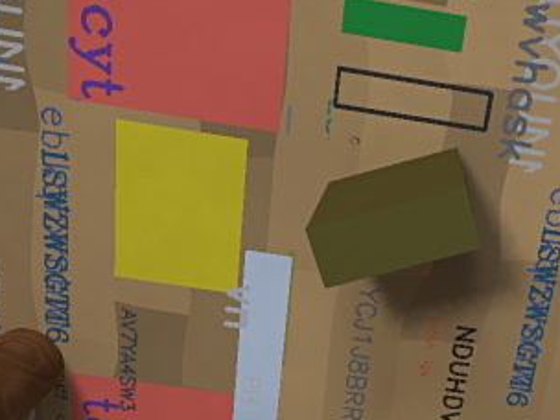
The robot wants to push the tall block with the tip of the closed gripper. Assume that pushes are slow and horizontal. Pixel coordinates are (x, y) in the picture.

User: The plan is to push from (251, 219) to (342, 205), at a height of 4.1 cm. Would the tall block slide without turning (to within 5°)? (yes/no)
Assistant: no
